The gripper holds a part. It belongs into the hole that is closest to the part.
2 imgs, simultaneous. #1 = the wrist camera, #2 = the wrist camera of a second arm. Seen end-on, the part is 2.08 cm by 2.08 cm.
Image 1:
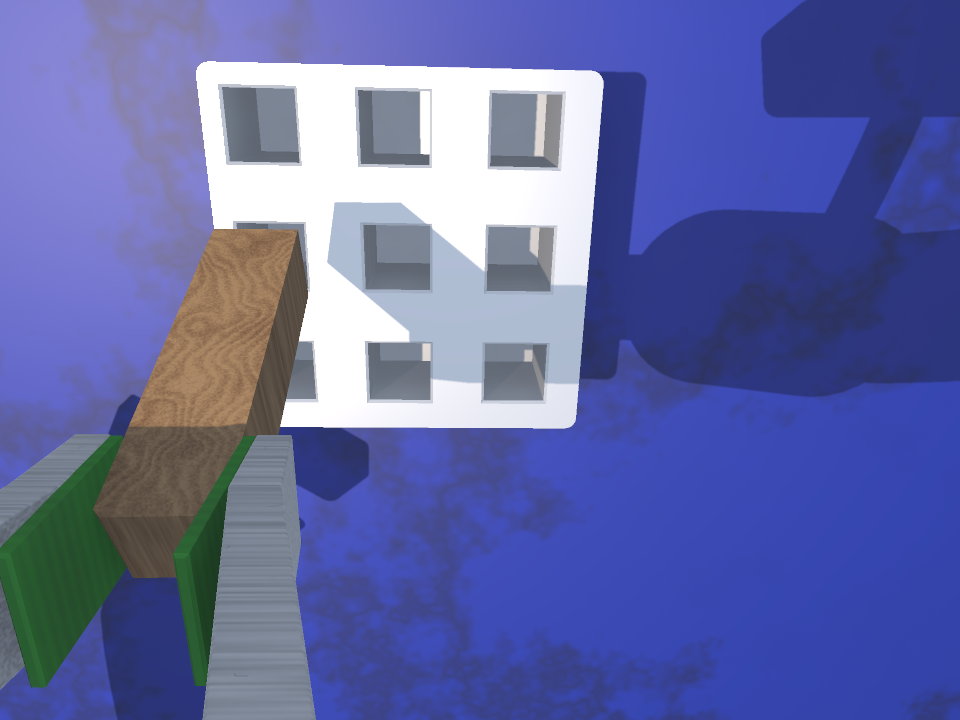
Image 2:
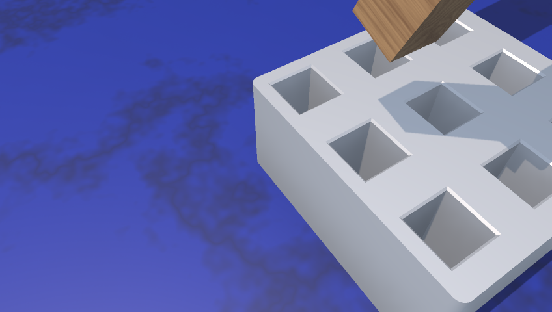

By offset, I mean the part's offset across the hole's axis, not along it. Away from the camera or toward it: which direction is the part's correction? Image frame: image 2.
Toward the camera.

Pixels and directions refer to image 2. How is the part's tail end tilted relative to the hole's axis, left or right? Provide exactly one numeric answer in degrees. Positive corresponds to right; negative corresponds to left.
17

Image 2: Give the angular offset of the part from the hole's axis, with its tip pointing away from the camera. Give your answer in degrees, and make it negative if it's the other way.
13

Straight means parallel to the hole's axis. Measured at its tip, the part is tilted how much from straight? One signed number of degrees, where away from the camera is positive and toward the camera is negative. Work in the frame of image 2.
+13°

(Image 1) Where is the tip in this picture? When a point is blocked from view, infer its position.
[263, 261]

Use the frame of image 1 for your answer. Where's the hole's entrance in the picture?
[272, 257]

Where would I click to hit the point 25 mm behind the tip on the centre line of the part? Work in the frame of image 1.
[244, 322]

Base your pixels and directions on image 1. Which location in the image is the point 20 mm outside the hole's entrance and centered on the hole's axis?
[256, 272]

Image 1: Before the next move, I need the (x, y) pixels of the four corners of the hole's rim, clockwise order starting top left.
[235, 223], [303, 224], [307, 289], [242, 288]

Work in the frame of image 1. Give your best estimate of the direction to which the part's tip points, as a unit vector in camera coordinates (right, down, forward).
[-0.04, -0.68, 0.73]

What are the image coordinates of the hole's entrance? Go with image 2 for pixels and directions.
[368, 148]

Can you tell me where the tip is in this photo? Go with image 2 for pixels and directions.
[393, 27]

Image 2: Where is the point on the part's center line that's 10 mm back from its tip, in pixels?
[409, 7]

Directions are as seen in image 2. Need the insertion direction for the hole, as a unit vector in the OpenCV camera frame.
[0.00, 0.63, 0.78]

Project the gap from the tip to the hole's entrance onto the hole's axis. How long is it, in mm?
45 mm

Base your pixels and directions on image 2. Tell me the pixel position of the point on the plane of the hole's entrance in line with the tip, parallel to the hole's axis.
[371, 123]

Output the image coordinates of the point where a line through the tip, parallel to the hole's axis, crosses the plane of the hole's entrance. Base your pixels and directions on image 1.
[299, 229]
